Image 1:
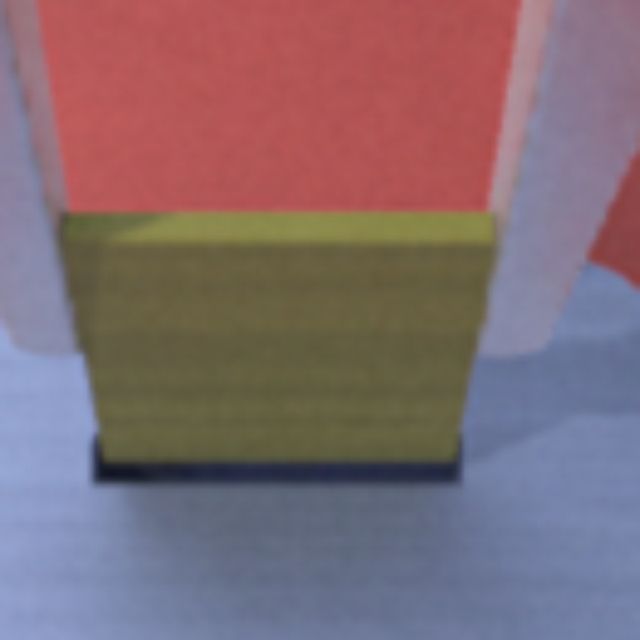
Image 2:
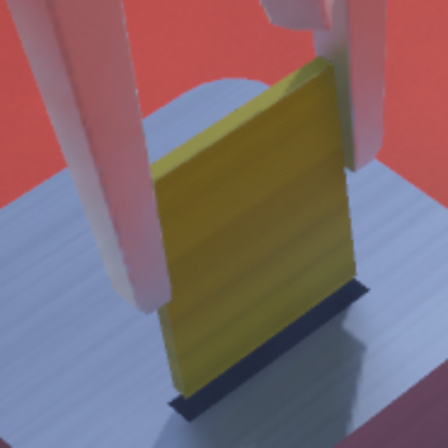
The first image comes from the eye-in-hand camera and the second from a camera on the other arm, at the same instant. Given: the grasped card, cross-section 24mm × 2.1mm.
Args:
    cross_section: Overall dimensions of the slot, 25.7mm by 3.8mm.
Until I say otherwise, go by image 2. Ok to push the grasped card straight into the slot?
Yes. It's lined up and straight, so slide it straight in.
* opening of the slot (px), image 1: [277, 459]
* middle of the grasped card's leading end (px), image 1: [279, 446]
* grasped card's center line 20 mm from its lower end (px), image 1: [278, 319]
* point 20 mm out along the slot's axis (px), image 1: [277, 347]
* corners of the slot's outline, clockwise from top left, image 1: [92, 433], [462, 433], [463, 485], [91, 485]
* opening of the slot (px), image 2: [271, 345]
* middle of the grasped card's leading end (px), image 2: [267, 331]
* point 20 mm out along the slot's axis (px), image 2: [246, 216]
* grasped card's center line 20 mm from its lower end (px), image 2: [247, 204]
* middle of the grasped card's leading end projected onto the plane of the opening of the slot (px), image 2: [270, 346]
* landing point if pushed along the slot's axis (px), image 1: [279, 458]
